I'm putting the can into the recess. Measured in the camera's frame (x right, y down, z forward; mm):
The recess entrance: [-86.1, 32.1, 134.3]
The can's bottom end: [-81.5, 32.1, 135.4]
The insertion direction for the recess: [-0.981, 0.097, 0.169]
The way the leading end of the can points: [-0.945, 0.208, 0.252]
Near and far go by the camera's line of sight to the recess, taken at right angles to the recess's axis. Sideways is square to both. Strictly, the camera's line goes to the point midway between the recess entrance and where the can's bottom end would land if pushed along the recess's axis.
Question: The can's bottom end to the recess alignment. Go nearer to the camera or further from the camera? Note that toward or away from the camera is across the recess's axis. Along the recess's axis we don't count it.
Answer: nearer
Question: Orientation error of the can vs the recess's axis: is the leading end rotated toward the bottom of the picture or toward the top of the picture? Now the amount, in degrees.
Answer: 5° down
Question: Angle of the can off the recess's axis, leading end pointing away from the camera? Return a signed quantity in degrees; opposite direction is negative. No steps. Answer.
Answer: 6
